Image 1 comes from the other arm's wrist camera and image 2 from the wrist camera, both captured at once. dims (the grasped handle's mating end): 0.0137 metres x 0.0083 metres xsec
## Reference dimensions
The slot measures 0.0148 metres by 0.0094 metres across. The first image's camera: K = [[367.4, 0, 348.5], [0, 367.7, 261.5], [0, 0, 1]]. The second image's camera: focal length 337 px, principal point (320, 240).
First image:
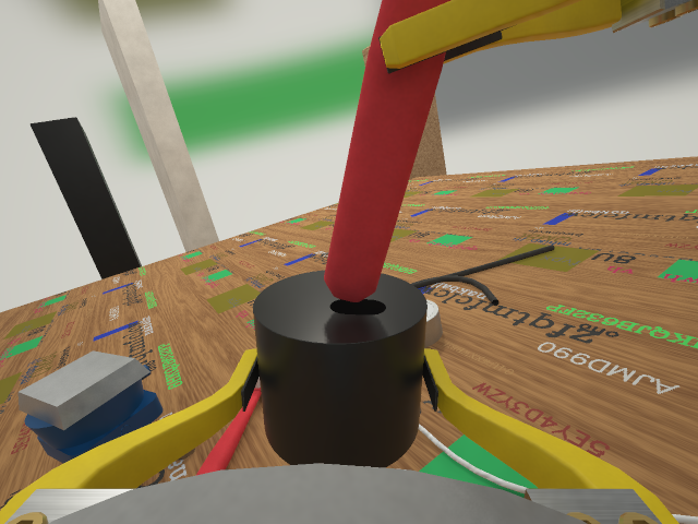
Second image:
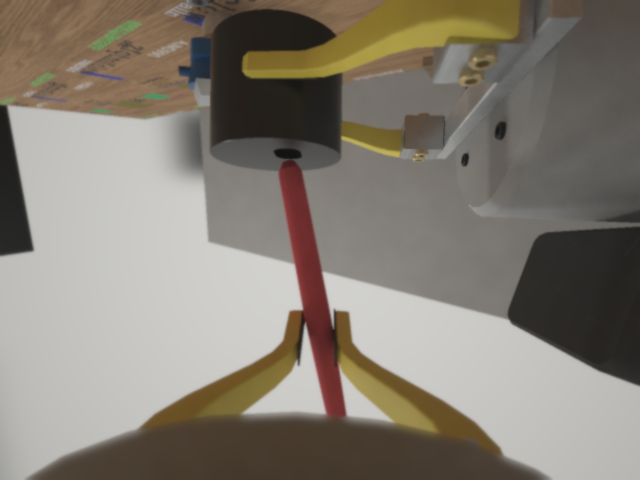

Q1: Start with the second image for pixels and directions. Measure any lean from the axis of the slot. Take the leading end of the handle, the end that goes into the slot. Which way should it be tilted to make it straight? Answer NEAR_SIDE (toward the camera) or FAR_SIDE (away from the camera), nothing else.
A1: NEAR_SIDE

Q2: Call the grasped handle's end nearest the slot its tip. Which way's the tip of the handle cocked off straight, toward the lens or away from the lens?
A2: Away

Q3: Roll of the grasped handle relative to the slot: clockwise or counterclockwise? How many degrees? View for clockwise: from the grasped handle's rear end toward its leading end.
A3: 0°

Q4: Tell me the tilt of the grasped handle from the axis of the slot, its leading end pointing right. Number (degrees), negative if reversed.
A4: -11

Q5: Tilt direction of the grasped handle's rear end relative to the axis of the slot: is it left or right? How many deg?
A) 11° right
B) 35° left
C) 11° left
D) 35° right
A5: A

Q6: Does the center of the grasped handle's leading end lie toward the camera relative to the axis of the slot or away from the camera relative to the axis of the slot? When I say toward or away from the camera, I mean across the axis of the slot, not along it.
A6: Away

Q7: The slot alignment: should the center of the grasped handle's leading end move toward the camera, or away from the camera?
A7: Toward
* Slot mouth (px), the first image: (357, 306)
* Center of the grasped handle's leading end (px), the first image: (347, 294)
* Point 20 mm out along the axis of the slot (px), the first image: (358, 232)
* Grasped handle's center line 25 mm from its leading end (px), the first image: (368, 207)
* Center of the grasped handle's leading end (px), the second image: (289, 165)
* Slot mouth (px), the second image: (288, 154)
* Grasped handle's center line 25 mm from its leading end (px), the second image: (301, 231)
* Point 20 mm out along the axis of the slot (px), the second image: (287, 211)
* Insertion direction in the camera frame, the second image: [0.01, -1.00, 0.00]
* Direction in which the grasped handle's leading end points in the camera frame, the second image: [-0.19, -0.95, 0.23]
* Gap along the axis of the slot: 3.3 mm
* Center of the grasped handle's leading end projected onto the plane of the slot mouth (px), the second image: (289, 156)
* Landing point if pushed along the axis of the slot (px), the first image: (347, 306)

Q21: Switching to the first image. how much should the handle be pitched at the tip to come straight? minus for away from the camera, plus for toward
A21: +14°

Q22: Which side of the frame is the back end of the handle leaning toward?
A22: Right

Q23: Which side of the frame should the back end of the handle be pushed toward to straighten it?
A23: Left
